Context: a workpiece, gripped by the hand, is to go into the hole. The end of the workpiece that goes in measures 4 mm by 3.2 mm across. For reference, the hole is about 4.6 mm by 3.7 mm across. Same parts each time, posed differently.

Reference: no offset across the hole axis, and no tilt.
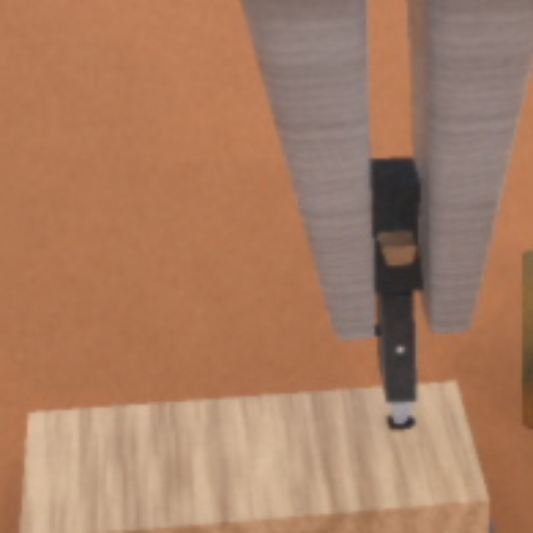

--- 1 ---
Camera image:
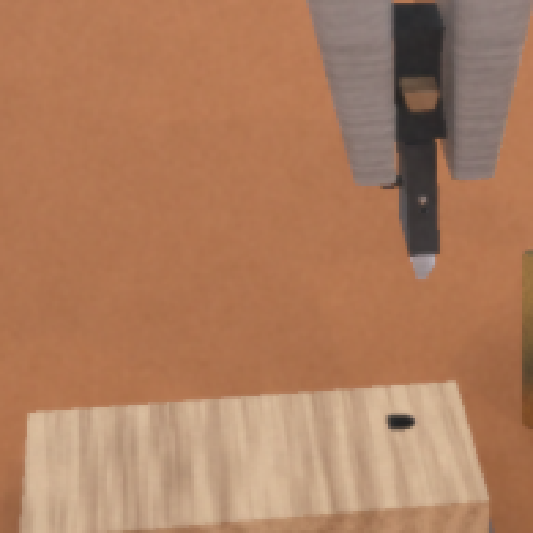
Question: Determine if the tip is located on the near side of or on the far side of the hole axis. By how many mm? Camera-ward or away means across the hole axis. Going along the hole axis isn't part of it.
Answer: Far side, 4.0 mm
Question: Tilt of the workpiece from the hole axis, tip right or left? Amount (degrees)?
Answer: Right, 1°
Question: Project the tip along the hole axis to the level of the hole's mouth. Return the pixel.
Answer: x=424, y=407
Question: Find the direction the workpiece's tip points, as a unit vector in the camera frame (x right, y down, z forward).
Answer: [-0.02, 0.85, 0.53]

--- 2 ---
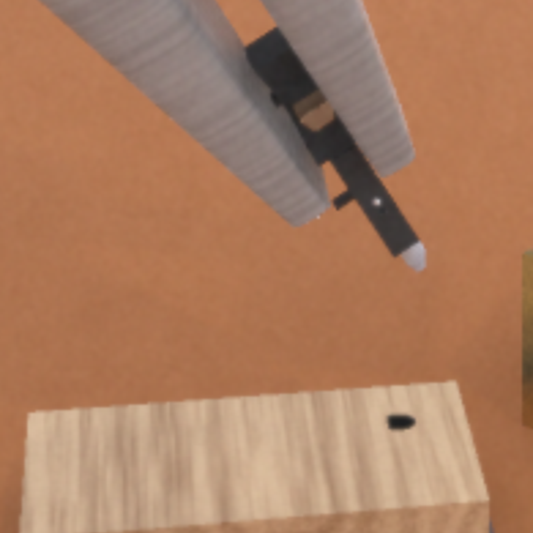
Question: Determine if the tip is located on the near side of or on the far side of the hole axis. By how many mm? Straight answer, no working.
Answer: Far side, 2.3 mm
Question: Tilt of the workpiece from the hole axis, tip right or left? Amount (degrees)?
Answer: Right, 28°
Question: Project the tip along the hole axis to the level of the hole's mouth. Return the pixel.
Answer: x=423, y=413
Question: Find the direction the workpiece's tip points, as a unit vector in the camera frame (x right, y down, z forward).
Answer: [0.44, 0.71, 0.55]

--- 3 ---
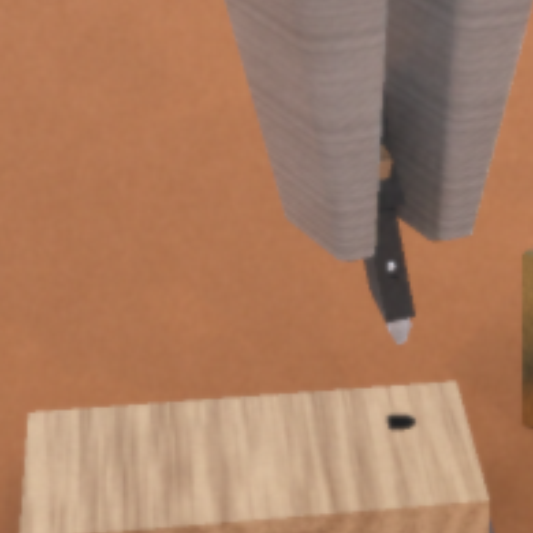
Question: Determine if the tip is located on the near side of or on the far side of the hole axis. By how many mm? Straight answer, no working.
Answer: Far side, 3.7 mm
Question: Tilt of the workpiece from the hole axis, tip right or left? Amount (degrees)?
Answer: Right, 8°
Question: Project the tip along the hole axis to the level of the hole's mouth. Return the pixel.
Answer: x=401, y=409
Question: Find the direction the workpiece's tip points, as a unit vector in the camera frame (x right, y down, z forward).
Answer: [0.11, 0.85, 0.52]

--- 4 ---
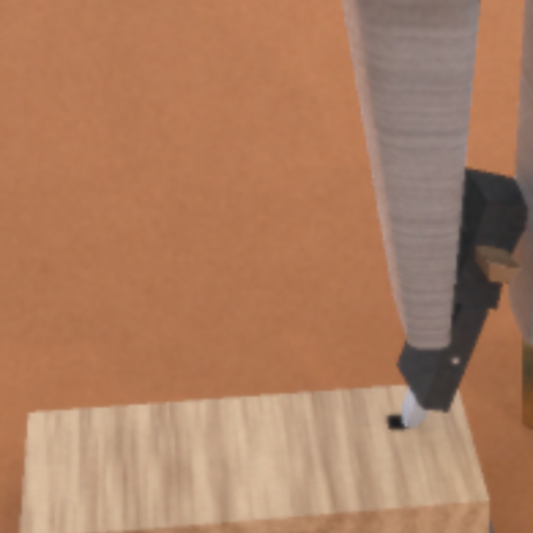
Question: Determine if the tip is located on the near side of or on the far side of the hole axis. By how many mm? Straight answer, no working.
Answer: Near side, 1.8 mm
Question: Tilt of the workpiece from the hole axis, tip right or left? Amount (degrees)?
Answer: Left, 21°
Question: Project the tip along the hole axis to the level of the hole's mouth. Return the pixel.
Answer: x=407, y=427
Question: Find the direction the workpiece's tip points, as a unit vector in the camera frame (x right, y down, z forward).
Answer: [-0.37, 0.83, 0.42]

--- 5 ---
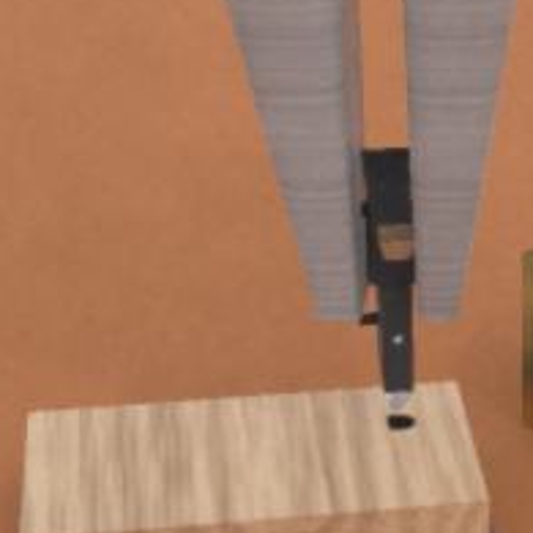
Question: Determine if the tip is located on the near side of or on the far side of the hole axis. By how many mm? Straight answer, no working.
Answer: Far side, 0.2 mm
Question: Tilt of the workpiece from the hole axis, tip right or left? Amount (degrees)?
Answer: 0°
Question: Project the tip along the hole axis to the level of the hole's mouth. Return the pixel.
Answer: x=397, y=421
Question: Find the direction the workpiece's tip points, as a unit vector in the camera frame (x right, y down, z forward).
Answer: [-0.04, 0.84, 0.55]

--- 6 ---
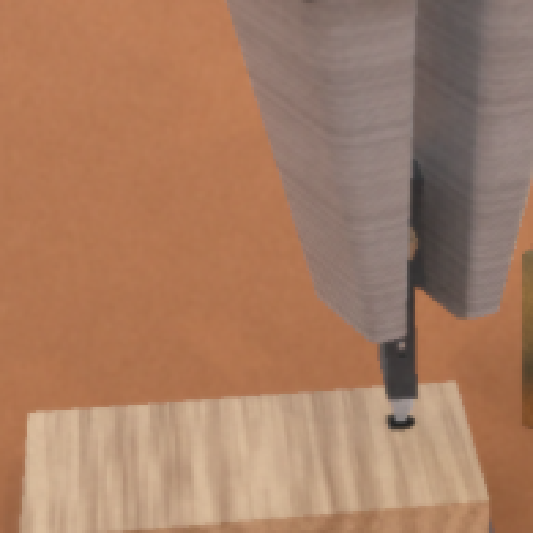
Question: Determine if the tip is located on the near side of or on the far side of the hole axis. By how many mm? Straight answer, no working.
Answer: Near side, 0.2 mm
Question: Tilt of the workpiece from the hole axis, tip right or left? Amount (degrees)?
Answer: 0°
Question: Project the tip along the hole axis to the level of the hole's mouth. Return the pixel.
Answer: x=399, y=422
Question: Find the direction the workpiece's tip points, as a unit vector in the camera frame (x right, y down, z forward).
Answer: [-0.02, 0.87, 0.49]

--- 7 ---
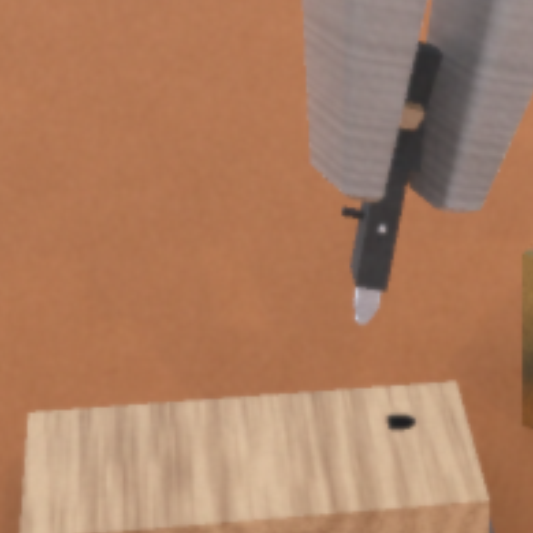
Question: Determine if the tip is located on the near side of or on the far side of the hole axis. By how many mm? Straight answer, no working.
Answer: Near side, 5.2 mm
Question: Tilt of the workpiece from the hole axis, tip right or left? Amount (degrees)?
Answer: Left, 12°
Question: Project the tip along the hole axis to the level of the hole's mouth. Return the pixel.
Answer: x=365, y=441
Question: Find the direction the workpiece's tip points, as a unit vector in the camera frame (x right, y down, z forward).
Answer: [-0.21, 0.94, 0.28]
